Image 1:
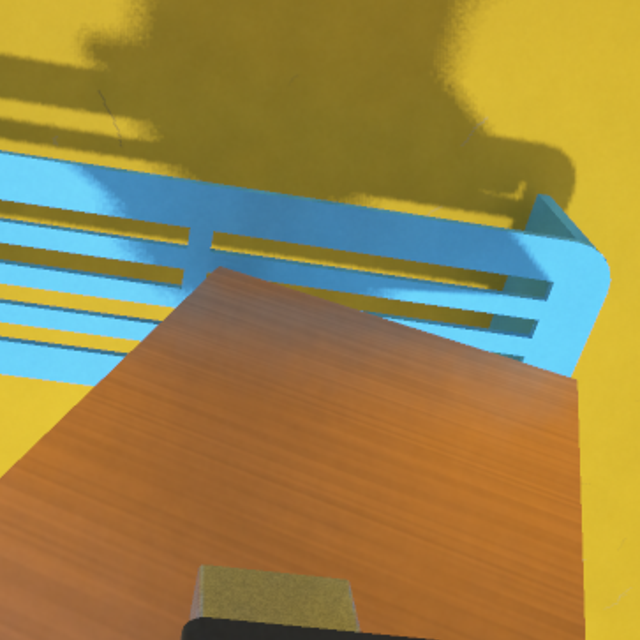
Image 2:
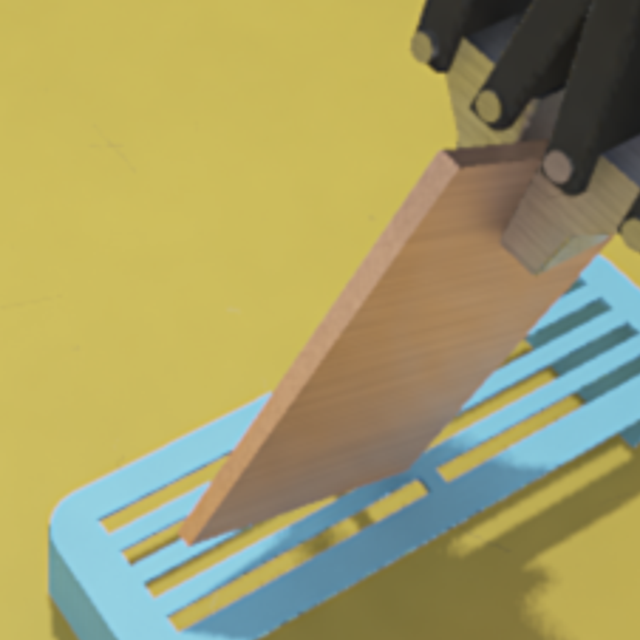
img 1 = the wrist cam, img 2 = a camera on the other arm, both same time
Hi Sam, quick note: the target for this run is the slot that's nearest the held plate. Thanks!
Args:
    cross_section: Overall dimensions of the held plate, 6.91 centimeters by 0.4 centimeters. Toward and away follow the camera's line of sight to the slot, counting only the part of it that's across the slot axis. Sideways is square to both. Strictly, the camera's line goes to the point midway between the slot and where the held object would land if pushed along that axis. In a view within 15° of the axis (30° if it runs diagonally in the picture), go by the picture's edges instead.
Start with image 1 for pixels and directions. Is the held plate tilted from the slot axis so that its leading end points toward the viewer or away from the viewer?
Away

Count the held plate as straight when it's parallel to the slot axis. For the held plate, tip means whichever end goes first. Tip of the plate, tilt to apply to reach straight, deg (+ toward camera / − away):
11°

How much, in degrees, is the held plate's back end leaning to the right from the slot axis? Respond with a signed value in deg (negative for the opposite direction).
-18

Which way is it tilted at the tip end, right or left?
right

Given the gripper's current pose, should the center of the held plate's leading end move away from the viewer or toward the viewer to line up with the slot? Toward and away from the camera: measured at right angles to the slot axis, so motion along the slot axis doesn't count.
Away

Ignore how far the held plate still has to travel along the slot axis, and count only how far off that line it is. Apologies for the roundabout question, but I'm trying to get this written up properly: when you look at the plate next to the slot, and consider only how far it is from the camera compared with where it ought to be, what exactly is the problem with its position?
It's too close to the camera

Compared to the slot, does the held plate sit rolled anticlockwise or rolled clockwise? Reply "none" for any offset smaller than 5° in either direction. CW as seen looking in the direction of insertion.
none
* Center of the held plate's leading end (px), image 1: (386, 328)
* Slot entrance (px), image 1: (373, 306)
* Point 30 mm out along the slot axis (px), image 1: (398, 395)
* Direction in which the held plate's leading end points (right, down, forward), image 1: [0.34, -0.37, 0.86]
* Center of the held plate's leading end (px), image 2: (300, 499)
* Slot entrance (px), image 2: (278, 520)
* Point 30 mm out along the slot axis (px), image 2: (306, 446)
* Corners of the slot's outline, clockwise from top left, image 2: (142, 582), (393, 447), (406, 461), (153, 599)
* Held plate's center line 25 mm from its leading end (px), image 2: (363, 420)
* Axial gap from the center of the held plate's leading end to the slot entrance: 13.4 mm
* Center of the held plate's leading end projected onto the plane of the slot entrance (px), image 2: (287, 530)
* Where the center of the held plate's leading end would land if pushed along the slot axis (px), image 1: (375, 292)

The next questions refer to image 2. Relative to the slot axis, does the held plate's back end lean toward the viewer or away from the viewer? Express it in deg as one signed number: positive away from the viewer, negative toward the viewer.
17

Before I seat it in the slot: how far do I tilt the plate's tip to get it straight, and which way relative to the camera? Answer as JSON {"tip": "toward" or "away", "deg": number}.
{"tip": "away", "deg": 17}

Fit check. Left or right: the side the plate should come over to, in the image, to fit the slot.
Left

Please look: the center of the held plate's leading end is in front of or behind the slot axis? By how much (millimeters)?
In front, 1.5 mm

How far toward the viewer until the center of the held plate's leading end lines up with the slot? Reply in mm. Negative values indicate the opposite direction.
-1.5
